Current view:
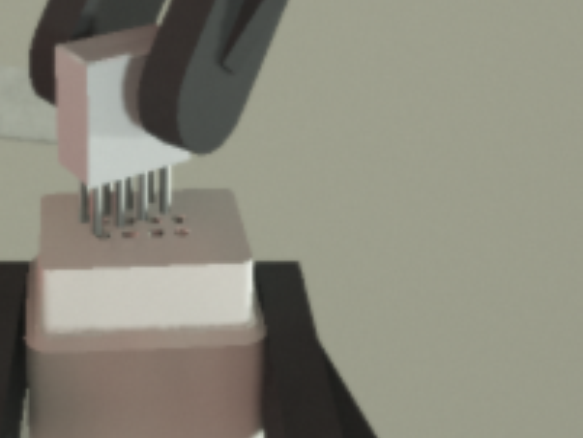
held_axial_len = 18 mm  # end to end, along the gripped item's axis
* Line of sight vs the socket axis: 61°
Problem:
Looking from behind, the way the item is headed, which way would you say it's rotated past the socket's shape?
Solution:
Counterclockwise.
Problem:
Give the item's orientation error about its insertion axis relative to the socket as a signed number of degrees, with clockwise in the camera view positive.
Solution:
-28°
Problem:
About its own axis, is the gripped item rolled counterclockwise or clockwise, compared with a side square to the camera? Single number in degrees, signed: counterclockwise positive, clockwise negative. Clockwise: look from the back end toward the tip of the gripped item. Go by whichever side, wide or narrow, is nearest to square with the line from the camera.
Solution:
31
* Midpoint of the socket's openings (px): (141, 226)
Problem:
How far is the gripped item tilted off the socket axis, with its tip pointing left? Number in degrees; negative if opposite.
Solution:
0
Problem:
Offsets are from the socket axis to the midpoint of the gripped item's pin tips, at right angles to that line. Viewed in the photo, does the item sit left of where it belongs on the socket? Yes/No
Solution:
Yes
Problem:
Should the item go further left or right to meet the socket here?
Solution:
right
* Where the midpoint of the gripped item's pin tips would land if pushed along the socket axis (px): (124, 226)
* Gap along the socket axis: 1.1 mm
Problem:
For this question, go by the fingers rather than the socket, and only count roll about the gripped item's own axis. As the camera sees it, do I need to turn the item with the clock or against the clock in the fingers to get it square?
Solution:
against
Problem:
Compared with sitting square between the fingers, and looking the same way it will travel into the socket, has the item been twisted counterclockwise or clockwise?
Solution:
clockwise
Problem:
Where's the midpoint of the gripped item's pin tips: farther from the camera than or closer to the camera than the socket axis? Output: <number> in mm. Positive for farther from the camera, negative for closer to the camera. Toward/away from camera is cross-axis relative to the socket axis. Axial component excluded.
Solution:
0.0
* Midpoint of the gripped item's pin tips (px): (124, 216)
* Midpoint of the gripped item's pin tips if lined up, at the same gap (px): (141, 216)
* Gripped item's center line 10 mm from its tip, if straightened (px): (123, 122)
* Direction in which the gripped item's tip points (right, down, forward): [0.00, 0.96, 0.29]
